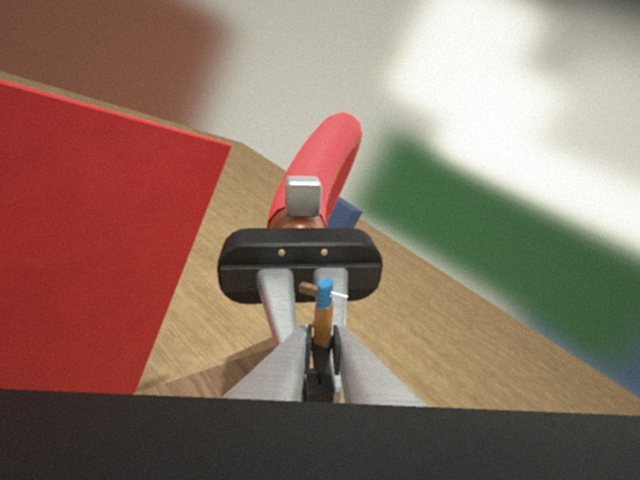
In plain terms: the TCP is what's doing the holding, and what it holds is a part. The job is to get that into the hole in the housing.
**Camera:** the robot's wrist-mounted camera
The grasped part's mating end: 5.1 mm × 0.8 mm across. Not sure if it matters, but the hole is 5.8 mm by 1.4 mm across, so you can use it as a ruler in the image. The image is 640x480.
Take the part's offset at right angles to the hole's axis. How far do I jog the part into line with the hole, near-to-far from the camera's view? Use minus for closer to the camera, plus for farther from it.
-1.6 mm
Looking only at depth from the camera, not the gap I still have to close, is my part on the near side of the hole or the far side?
It's on the far side.
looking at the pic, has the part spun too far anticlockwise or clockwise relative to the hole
clockwise
